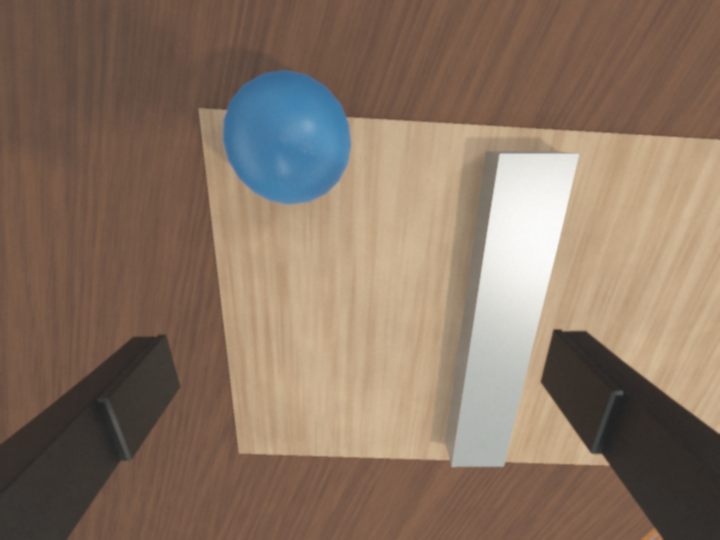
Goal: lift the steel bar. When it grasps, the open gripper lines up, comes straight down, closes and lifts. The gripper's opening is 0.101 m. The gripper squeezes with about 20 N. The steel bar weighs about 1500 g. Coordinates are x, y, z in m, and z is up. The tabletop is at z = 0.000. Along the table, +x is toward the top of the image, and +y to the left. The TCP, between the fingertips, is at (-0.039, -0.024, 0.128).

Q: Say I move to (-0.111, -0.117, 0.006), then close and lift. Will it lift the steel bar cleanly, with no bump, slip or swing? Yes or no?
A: Yes

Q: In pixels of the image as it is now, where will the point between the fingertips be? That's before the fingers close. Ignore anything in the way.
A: (493, 331)

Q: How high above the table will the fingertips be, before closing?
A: 0.006 m

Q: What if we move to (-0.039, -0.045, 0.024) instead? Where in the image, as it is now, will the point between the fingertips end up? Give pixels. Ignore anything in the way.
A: (396, 239)

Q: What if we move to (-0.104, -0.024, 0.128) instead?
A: (360, 512)

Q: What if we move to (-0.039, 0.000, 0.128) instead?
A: (271, 358)

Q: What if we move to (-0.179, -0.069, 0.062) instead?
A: (432, 477)

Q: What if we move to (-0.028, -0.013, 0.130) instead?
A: (315, 328)

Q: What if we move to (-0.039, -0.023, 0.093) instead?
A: (356, 298)

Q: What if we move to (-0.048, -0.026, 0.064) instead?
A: (361, 285)

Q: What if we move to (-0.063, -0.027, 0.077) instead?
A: (365, 330)
